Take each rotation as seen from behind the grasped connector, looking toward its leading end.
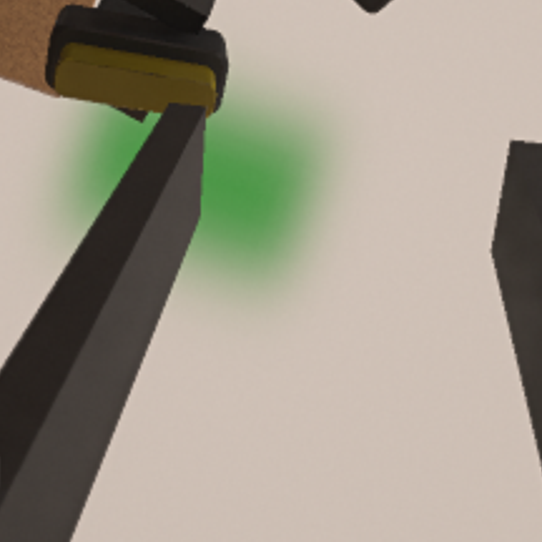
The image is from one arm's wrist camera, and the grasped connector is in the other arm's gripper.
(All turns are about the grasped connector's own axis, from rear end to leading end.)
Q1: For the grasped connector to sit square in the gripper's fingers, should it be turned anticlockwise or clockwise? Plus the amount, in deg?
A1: 18° anticlockwise
